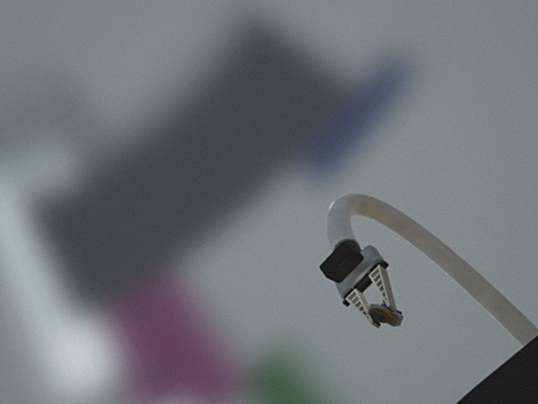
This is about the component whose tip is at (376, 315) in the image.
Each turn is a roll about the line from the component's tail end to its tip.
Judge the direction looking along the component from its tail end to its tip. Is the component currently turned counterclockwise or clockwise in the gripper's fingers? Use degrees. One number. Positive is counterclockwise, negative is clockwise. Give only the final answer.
-24

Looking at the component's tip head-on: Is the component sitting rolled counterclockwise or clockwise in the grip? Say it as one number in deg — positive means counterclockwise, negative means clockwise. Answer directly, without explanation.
24

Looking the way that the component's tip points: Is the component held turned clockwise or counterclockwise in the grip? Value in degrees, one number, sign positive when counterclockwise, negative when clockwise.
-24

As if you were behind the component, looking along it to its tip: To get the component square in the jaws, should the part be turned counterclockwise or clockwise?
Counterclockwise
